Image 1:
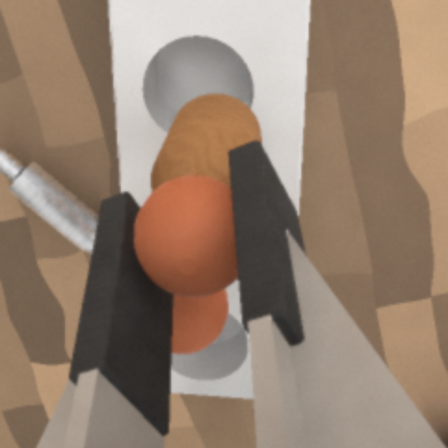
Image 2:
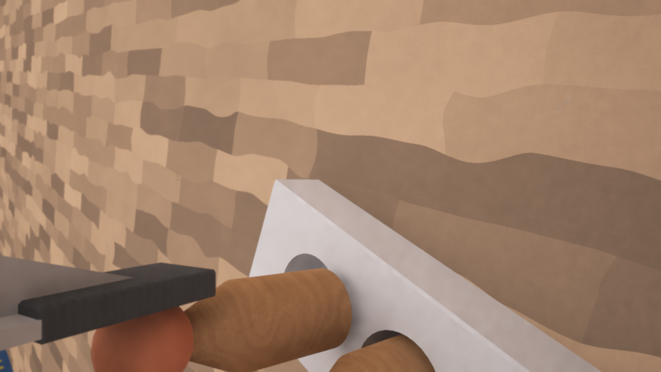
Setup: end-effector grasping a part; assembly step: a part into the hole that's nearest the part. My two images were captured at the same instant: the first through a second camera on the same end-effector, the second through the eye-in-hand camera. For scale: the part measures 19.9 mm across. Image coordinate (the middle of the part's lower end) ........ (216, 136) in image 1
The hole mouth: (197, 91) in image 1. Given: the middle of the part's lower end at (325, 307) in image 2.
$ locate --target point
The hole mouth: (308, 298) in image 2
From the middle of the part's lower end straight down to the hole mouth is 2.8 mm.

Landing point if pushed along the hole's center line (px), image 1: (217, 132)
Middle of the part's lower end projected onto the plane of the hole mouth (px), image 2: (333, 305)
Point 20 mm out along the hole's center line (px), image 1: (185, 121)
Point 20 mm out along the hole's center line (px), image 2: (245, 311)
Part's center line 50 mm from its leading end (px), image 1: (190, 251)
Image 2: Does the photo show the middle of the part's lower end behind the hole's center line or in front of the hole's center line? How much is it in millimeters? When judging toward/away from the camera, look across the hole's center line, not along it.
In front, 9.8 mm
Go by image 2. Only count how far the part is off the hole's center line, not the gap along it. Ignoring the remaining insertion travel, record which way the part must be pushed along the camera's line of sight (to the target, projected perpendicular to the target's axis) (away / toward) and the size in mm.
Away, 9.8 mm
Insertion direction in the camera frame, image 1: [0.12, -0.36, 0.93]
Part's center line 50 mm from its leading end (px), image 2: (118, 349)
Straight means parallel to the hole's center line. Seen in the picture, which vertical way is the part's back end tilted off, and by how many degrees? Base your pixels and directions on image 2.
Up, 2°
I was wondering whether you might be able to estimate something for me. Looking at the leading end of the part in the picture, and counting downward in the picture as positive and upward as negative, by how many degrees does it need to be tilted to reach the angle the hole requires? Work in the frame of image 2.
-2°
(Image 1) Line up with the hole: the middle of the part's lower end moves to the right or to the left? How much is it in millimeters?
Left, 6.9 mm
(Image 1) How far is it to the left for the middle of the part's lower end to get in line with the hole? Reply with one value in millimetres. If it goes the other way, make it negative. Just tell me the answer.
6.9
